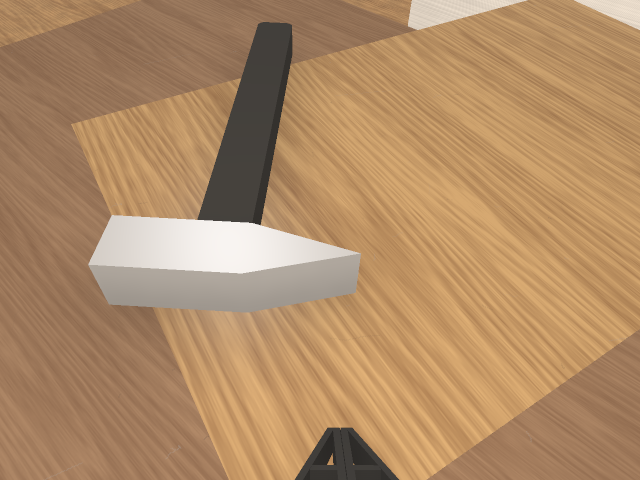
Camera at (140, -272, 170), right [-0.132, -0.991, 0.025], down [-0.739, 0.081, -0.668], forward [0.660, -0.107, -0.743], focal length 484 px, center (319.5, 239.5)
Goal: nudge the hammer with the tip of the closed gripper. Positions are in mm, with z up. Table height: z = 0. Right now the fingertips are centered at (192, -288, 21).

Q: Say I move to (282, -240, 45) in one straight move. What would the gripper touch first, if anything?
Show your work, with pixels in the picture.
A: Path of the gripper's tip: (339, 438) to (179, 191)
Height above the table: 21 mm to 45 mm
Nothing is in the way.
Answer: Nothing
